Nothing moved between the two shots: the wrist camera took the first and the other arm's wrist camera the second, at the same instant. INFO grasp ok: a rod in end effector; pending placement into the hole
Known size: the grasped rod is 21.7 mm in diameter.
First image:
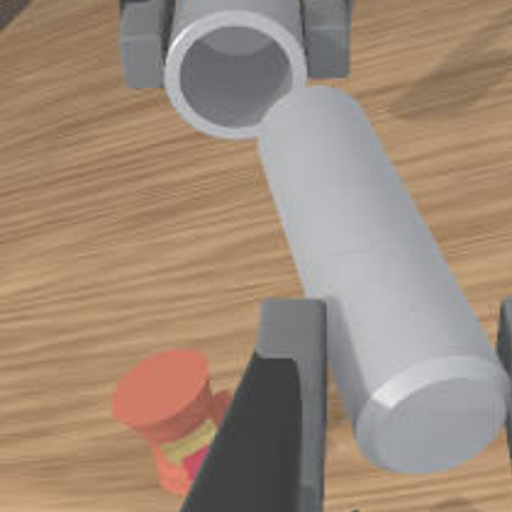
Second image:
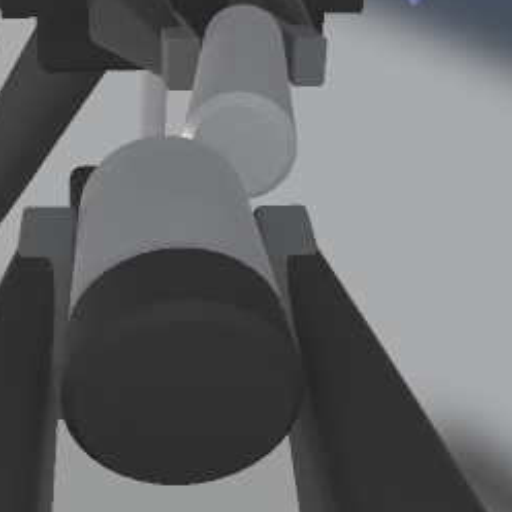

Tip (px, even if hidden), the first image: (310, 131)
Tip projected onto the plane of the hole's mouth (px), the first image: (307, 103)
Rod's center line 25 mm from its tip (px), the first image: (340, 200)
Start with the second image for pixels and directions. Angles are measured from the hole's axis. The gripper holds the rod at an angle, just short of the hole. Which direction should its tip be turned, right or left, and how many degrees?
Right, 8.5 degrees
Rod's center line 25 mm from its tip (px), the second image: (240, 106)
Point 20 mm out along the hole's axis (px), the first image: (234, 125)
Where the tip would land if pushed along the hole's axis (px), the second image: (248, 176)
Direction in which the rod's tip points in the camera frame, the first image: [-0.24, -0.49, 0.84]
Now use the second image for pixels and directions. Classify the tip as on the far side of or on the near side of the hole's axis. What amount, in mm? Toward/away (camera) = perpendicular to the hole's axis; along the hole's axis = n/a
3.1 mm to the near side
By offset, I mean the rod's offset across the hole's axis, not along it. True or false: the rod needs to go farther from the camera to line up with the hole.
True
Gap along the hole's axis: 11.7 mm
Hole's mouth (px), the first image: (235, 78)
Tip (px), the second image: (238, 151)
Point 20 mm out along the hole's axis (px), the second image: (158, 167)
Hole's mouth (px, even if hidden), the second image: (163, 212)
